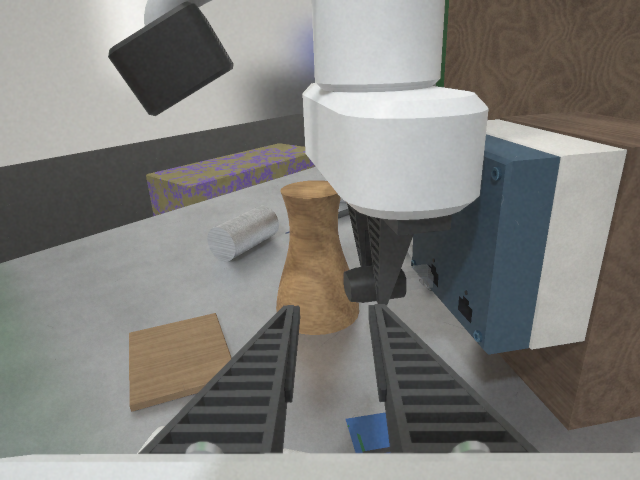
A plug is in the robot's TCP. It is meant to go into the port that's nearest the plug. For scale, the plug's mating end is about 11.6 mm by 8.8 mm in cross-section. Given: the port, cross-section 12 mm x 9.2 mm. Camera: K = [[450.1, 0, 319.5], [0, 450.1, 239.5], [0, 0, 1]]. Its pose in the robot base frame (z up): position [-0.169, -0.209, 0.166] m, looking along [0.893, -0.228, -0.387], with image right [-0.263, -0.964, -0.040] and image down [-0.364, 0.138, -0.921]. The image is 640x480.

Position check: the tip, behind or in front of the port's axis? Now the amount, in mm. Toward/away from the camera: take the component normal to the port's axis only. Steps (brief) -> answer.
Tip at x=428, y=275, port at x=433, y=275
Gap along the axis ≈ 2.3 mm
Pushed straight in, it lands at x=433, y=275
Its miss has a component of 0.0 px toward the viewer
Scale that way ≈ 0.78 px/mm
Offset = 0.0 / 0.78 = 0.0 mm
Answer: 0.0 mm
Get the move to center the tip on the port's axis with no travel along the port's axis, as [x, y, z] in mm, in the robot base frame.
[0.0, 0.0, -0.1]
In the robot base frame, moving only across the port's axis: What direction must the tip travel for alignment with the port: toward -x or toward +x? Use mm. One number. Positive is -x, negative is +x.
0.0
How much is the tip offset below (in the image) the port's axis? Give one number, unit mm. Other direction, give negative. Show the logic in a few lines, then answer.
Tip at x=428, y=275, port at x=433, y=275
Gap along the axis ≈ 2.3 mm
Pushed straight in, it lands at x=433, y=275
Its miss has a component of 0.2 px toward the top of the picture
Scale that way ≈ 2.01 px/mm
Offset = 0.2 / 2.01 = 0.1 mm
Answer: -0.1
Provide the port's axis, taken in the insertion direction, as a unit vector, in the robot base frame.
[-0.08, -1.00, 0.00]
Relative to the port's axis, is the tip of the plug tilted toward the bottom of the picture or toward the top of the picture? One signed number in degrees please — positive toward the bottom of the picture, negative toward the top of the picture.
0
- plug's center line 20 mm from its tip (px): x=390, y=280
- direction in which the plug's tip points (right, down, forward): [0.98, -0.11, 0.16]
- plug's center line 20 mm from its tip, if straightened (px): x=390, y=280
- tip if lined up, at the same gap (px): x=428, y=276
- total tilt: 0°
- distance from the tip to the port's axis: 0.1 mm
